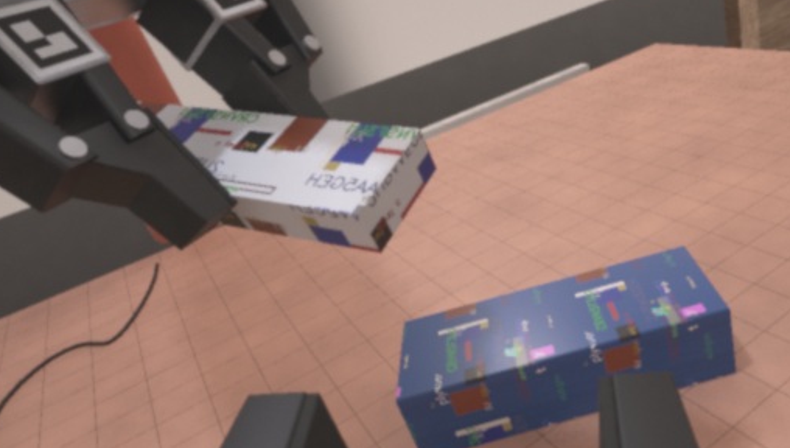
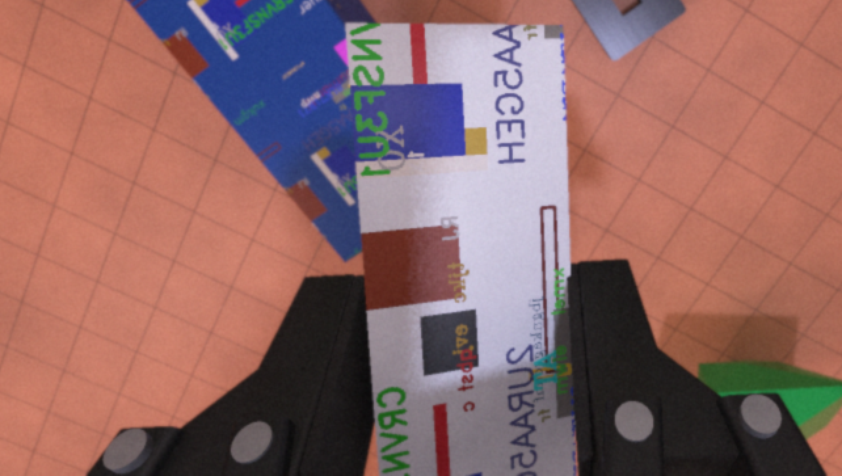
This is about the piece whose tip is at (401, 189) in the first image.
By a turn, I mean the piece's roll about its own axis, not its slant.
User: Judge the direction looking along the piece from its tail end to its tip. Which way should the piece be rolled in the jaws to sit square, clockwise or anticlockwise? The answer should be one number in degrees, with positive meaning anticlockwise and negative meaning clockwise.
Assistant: 16
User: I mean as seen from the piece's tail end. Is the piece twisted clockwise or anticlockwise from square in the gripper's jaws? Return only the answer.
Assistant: Clockwise
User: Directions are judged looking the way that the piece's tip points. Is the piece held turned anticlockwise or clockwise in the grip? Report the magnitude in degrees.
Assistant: Clockwise, 16°
